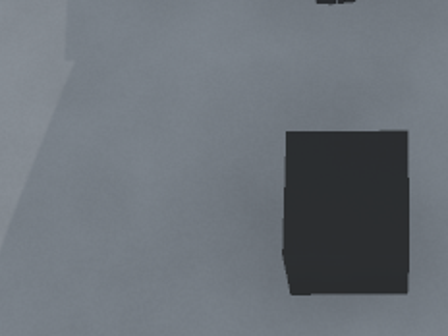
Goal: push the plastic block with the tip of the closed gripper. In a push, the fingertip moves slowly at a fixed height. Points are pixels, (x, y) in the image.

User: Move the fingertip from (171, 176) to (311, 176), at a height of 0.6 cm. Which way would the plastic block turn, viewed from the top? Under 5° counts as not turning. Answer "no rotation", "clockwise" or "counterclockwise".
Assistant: clockwise
